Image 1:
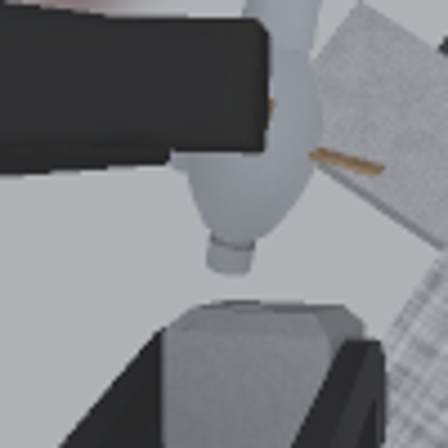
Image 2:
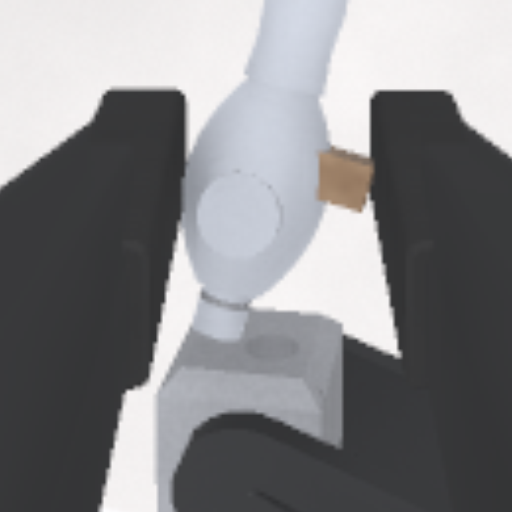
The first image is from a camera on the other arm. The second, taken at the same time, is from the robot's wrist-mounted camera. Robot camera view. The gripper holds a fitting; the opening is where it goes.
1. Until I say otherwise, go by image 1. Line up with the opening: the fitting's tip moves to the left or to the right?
right
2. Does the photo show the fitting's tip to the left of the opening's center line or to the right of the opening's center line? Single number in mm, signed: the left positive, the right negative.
3.0
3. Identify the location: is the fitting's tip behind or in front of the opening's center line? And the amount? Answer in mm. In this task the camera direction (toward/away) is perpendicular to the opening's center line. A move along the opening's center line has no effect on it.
behind, 6.4 mm
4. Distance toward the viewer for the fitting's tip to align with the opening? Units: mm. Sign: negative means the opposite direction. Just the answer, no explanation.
6.4
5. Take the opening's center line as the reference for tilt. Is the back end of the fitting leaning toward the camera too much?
Yes
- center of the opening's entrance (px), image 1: (252, 307)
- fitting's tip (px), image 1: (227, 267)
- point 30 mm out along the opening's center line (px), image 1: (263, 37)
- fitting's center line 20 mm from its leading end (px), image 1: (261, 101)
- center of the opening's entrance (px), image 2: (271, 347)
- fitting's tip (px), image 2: (216, 331)
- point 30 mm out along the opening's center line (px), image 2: (272, 83)
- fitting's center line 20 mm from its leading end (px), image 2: (266, 147)
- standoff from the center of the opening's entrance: 4.0 mm
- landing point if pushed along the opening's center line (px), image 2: (216, 366)
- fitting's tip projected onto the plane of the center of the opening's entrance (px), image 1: (226, 302)
